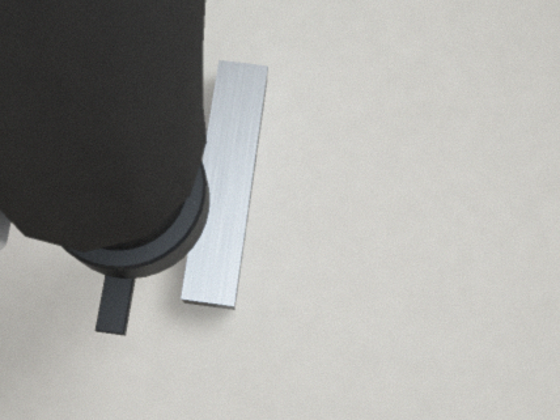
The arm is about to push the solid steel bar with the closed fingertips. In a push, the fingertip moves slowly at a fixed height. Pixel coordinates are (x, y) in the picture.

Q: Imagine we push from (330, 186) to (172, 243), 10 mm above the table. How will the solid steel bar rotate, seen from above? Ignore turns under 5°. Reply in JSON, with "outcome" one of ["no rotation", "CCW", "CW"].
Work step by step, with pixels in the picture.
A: In the picture, it goes mostly left.
The center of mass is at (226, 182).
The push's line passes below the center of mass.
Pushing left, below the center of mass, turns it clockwise.
Answer: {"outcome": "CW"}
